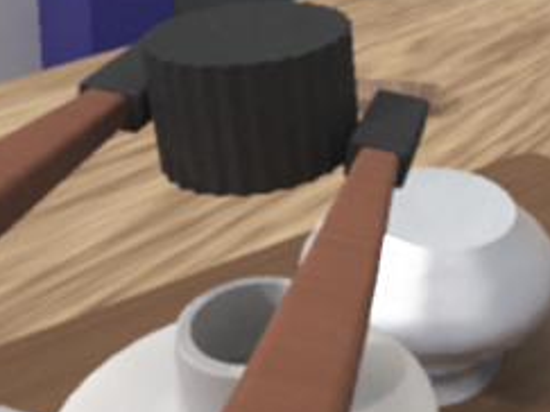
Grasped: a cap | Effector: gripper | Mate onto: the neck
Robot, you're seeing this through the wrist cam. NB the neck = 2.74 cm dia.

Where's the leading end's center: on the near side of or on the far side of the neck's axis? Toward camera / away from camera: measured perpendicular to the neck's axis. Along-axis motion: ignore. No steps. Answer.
far side
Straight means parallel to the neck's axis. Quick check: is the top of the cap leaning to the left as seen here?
Yes.
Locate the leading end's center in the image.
(264,148)
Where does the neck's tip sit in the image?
(257,321)
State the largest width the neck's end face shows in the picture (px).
155 px
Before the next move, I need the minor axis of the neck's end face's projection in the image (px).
95 px
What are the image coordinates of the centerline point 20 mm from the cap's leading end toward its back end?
(251,43)
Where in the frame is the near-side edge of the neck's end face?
(255,373)
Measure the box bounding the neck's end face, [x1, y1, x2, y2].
[178, 276, 332, 373]
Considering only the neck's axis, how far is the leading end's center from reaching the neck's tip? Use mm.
30.9 mm
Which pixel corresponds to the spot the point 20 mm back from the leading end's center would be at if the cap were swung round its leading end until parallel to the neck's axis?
(267,45)
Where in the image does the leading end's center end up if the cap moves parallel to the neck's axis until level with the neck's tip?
(259,292)
